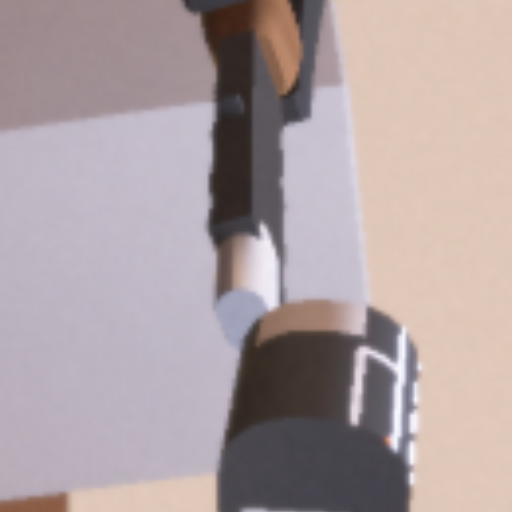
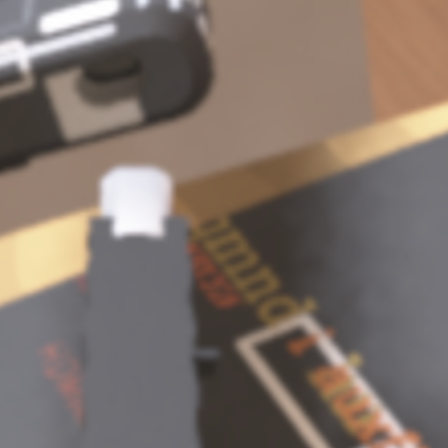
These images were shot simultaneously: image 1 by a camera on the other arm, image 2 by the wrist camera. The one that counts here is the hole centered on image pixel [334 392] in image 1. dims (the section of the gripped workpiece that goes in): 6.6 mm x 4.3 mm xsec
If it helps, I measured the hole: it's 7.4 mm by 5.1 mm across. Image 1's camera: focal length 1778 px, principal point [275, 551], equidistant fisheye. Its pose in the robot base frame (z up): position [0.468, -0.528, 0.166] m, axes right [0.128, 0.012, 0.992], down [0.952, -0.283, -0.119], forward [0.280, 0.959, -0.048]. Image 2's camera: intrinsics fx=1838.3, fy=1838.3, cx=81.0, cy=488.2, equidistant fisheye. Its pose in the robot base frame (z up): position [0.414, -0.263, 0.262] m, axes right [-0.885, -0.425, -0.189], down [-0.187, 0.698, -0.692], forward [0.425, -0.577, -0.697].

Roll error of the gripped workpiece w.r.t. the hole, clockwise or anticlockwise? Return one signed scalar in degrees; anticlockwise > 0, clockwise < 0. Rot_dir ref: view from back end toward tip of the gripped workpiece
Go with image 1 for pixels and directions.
-18

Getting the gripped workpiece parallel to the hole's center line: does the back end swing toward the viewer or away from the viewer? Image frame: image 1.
toward

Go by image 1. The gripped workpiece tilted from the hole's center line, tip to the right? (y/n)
yes

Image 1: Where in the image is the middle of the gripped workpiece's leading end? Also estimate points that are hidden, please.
[246, 321]

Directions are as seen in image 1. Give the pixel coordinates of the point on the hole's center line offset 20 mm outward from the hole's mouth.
[352, 249]

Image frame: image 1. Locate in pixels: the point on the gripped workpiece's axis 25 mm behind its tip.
[248, 168]

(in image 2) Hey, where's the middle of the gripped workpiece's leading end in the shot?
[137, 185]

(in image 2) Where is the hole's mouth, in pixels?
[111, 82]

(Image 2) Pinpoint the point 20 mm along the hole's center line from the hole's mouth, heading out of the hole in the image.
[108, 174]

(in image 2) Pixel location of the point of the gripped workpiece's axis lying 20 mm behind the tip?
[138, 311]

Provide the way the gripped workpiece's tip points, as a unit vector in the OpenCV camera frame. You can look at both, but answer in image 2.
[0.02, -0.68, 0.73]

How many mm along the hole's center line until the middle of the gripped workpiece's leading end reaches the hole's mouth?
8.1 mm

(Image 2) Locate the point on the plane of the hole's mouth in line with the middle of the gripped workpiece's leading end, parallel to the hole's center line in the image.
[137, 148]

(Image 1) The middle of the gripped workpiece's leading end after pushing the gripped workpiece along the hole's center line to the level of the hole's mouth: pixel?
[233, 382]
